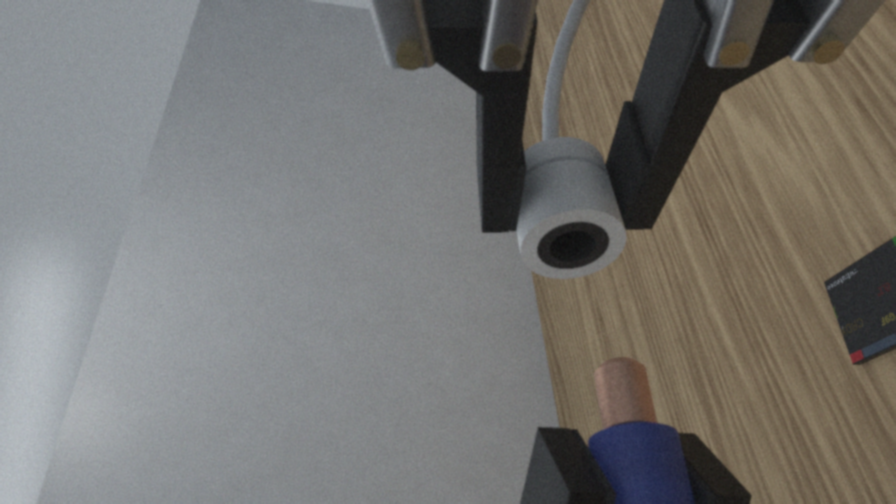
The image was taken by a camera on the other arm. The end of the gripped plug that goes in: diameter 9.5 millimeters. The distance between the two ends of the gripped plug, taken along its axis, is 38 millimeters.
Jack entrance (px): [572, 246]
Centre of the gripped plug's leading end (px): [618, 364]
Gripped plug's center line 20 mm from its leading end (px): [638, 473]
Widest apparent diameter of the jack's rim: 47 px
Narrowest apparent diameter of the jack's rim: 29 px
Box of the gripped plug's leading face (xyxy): [600, 357, 636, 372]
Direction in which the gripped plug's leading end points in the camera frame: [-0.02, -0.81, 0.58]
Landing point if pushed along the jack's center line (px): [589, 247]
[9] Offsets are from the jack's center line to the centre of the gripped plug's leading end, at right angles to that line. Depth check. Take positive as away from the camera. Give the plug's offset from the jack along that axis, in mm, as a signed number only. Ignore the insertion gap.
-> +1.7
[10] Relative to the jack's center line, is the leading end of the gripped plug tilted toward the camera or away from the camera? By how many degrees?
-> Toward, 4 degrees
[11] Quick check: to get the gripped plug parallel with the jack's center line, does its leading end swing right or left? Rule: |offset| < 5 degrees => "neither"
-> neither
